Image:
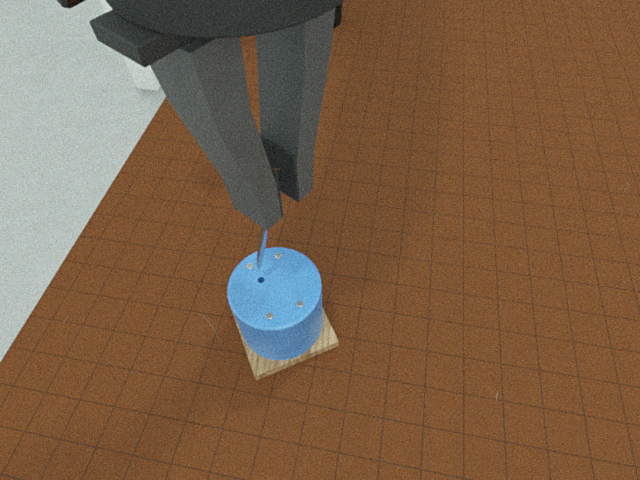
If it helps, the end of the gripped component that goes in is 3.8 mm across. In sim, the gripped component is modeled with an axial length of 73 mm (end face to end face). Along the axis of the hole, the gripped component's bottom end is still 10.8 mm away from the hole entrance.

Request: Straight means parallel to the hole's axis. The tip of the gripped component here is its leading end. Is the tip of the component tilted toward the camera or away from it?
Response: toward

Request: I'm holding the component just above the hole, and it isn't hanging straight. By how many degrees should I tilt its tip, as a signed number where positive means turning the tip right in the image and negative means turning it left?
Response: 14°

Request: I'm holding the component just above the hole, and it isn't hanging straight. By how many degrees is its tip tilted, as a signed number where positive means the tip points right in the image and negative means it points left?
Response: -14°

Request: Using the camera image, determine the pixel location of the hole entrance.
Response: (261, 279)

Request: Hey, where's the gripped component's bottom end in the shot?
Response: (258, 269)

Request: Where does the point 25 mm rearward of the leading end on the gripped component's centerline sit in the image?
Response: (262, 238)

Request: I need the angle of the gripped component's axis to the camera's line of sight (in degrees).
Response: 40

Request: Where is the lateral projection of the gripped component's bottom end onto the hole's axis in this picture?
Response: (258, 270)

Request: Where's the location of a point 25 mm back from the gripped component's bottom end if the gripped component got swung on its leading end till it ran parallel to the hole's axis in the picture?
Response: (251, 244)

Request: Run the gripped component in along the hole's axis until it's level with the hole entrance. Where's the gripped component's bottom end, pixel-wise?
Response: (260, 279)
